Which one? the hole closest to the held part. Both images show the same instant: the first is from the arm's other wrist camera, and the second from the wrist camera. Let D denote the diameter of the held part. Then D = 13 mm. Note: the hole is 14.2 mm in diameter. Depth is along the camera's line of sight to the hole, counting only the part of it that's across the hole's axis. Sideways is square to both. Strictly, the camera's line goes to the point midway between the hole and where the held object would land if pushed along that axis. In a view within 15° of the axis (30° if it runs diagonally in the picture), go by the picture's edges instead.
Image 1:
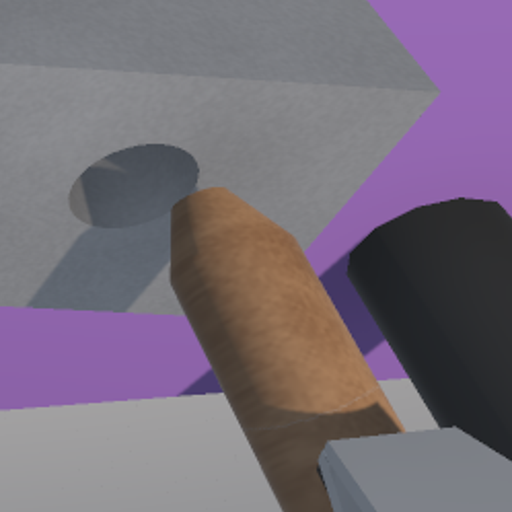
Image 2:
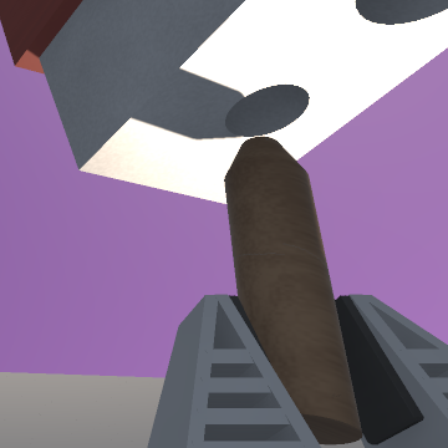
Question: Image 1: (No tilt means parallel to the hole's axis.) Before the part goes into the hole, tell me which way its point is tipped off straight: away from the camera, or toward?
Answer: Toward

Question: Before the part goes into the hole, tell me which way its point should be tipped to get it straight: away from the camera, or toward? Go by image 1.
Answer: Away

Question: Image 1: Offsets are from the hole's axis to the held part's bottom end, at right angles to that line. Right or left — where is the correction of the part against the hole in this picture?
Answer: Left

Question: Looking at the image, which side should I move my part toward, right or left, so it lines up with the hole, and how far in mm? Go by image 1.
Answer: Left, 5.6 mm

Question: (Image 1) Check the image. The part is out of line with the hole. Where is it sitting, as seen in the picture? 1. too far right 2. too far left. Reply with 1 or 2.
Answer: 1
